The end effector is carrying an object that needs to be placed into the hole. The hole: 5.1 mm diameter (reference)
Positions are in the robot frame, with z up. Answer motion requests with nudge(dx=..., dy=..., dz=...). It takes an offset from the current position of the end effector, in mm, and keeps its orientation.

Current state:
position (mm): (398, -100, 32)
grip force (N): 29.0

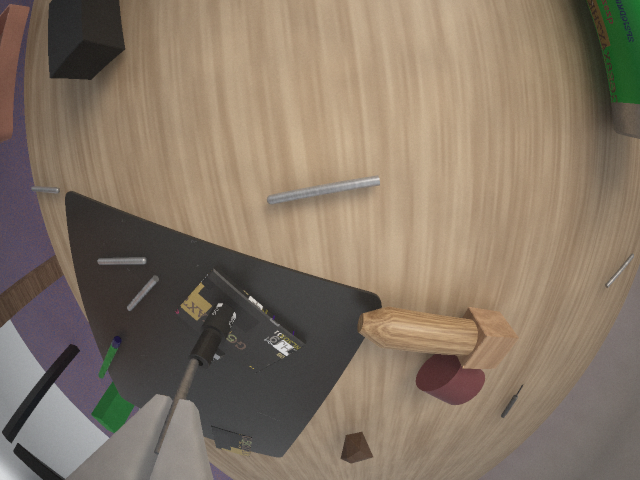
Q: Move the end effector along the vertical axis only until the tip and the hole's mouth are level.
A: nudge(dx=0, dy=0, dz=0)

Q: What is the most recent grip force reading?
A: 29.0 N
